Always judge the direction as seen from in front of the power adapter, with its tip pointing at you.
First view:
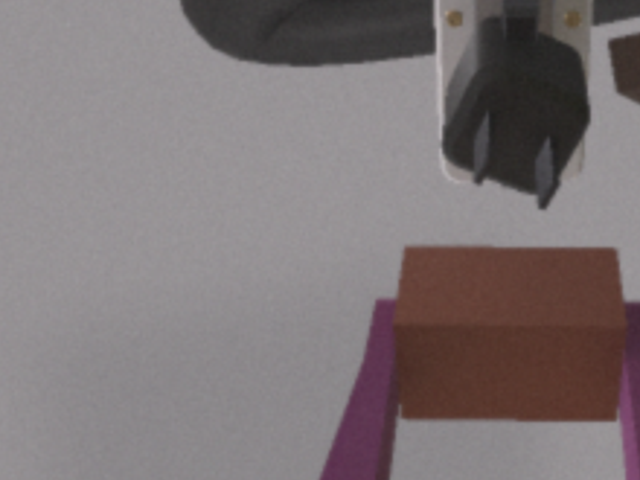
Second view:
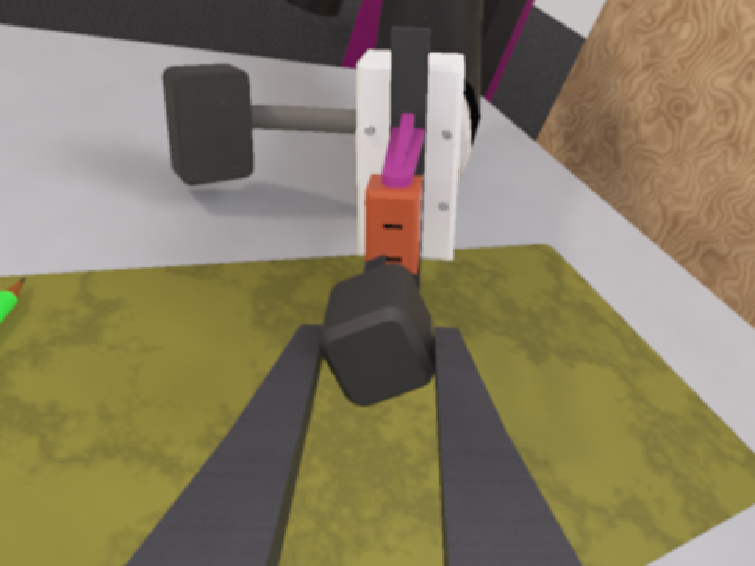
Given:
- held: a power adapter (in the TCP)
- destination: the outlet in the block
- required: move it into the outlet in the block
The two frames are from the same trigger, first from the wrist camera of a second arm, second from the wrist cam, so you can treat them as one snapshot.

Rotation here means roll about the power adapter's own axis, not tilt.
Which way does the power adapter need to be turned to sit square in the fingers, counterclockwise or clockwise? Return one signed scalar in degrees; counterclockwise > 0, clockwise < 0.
24
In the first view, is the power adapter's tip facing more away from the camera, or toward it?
Toward
